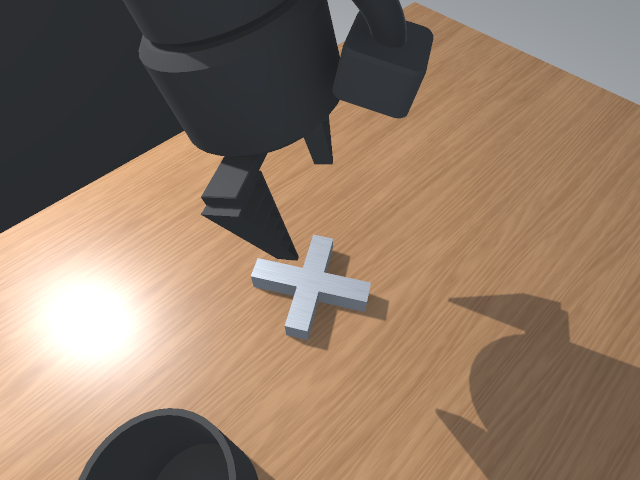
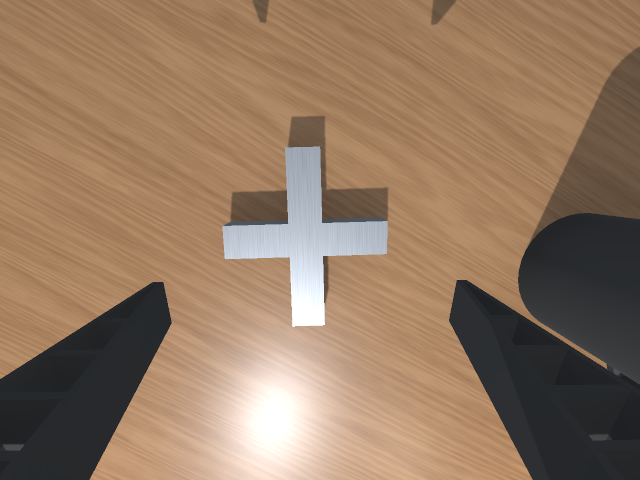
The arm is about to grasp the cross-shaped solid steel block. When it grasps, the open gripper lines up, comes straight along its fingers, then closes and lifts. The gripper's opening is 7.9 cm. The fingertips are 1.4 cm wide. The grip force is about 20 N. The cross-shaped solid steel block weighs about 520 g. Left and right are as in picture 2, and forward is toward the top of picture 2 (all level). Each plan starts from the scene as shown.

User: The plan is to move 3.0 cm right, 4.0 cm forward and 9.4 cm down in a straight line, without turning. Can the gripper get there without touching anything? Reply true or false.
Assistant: true

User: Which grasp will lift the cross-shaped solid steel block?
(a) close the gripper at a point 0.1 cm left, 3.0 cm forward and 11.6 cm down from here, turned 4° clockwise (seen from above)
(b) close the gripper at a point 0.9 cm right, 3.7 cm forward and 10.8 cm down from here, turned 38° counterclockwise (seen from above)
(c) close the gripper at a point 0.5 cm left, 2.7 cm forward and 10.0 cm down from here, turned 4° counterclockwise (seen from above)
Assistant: (a)

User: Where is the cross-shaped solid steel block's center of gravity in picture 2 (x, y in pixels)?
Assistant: (306, 237)

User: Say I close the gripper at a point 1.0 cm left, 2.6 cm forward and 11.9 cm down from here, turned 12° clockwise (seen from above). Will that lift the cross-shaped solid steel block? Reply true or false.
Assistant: false

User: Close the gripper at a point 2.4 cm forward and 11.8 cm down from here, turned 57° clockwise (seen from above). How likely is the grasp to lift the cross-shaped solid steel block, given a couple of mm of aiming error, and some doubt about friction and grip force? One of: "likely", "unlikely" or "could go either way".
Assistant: could go either way

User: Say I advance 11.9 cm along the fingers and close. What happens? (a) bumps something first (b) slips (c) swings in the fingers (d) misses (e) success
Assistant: e

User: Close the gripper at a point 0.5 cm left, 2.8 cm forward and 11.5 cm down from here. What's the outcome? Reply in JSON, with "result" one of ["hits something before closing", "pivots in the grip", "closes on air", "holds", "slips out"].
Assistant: {"result": "holds"}

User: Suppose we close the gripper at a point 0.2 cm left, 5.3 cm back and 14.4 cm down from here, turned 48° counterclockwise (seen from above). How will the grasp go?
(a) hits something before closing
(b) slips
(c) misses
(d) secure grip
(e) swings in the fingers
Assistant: a

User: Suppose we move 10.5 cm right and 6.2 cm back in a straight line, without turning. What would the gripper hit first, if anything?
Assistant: Nothing

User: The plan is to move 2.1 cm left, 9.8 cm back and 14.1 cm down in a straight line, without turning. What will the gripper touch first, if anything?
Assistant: The table
